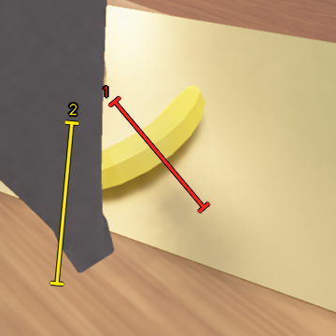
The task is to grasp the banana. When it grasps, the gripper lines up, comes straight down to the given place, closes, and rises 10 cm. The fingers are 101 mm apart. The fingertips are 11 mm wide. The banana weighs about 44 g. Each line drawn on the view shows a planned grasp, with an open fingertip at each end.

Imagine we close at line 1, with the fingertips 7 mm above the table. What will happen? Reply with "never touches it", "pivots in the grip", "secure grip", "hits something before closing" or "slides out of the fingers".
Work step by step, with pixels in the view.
Open fingertips: (114, 101) and (203, 207)
Way in: clear.
The fingers overlap it by 16 mm from their tips.
Width at the pads: 28 mm
Once gripped, the pads press on it about 10° from head-on.
Weight: about 44 g
Center of mass: (151, 138), 5 mm horizontally from the middle of where it's gripped
The pads can hold that.
Answer: secure grip
